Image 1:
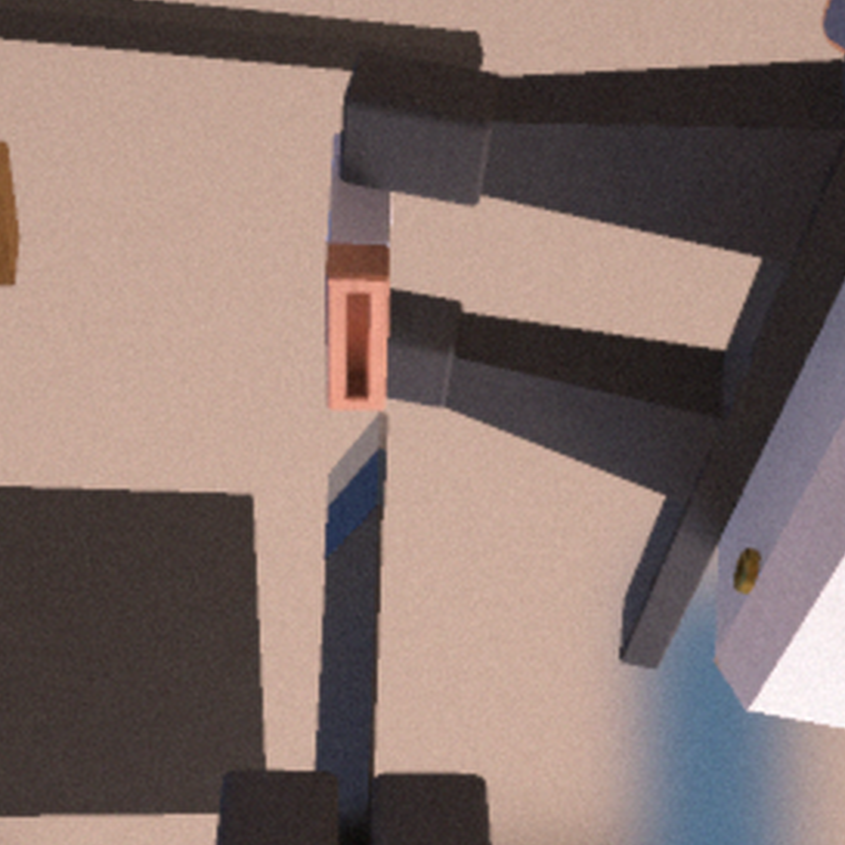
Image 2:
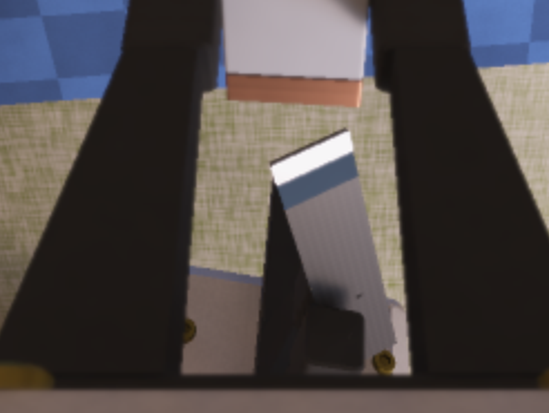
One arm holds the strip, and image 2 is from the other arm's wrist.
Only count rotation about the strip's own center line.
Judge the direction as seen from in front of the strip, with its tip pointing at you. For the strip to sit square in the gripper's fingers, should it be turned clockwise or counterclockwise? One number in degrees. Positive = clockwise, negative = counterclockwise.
25

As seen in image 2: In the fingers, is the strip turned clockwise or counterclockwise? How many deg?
25° counterclockwise

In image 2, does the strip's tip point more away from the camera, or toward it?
Toward

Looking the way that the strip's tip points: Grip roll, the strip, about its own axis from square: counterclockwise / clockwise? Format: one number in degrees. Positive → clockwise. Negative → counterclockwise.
25
